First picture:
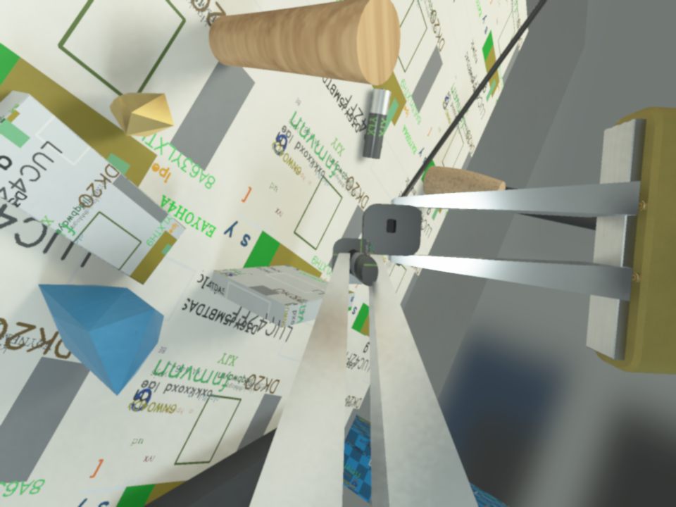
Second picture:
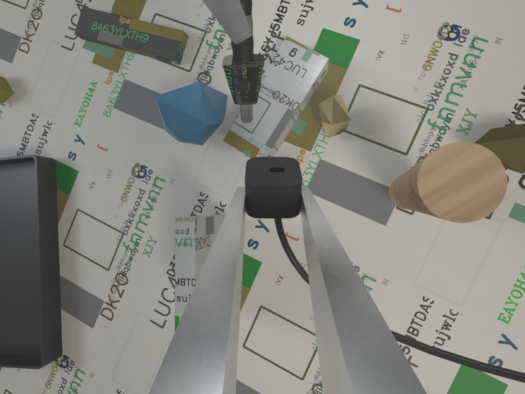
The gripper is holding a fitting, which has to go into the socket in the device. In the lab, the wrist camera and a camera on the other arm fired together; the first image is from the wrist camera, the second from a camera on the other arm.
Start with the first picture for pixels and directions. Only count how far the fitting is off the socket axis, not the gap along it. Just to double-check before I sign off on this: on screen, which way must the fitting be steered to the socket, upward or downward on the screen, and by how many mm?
Upward, 12.7 mm
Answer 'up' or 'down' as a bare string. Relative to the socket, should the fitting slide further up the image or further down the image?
up
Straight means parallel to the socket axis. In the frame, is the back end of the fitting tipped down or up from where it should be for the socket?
down
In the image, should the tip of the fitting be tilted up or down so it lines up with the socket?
down
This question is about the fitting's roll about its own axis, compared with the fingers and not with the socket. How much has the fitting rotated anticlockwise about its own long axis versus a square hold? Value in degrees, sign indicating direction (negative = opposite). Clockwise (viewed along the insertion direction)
0
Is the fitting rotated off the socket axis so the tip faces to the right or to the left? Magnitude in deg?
Left, 9 degrees
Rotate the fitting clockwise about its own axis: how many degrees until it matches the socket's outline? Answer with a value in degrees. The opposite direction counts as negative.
0
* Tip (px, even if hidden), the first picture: (341, 254)
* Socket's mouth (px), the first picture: (391, 226)
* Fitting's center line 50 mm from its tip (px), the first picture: (363, 268)
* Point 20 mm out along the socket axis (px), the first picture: (396, 225)
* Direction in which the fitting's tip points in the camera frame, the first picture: [-0.14, -0.09, 0.99]
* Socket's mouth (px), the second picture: (277, 169)
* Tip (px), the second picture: (247, 121)
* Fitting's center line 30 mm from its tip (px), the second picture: (243, 56)
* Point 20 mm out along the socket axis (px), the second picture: (278, 126)
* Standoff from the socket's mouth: 13.9 mm
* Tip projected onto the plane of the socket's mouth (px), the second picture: (248, 148)
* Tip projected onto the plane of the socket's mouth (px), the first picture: (342, 252)
